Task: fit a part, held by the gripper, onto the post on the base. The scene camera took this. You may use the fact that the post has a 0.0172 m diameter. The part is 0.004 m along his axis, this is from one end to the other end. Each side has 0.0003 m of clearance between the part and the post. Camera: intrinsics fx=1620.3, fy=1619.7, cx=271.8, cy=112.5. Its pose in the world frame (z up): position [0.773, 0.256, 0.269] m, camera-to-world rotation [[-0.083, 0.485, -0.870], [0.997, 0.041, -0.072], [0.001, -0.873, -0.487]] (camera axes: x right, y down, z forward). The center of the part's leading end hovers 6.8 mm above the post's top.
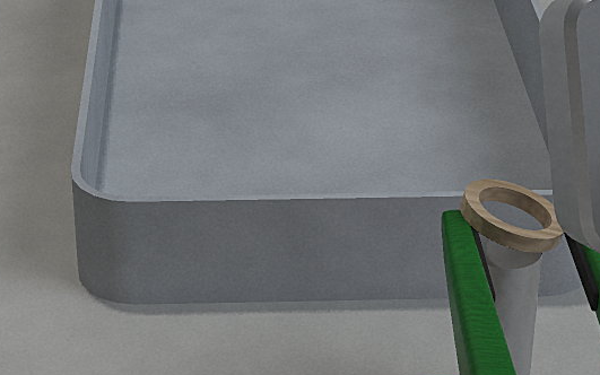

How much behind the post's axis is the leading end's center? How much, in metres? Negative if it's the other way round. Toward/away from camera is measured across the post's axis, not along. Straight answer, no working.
0.0006

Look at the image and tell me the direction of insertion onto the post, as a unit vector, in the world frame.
[0.00, 0.00, -1.00]

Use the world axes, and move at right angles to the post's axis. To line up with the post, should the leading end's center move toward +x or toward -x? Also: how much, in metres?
+x, 0.0006 m

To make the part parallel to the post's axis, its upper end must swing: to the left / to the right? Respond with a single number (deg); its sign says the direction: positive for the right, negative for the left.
-15.5

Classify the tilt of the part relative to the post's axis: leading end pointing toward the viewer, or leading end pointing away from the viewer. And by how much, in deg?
Toward, 4.7°

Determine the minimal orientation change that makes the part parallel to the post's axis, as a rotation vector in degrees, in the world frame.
[16, 3, 0]
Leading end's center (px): (509,222)
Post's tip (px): (505,248)
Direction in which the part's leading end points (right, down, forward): [-0.28, 0.85, 0.44]
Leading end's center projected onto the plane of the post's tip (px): (507,246)
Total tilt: 16.2°
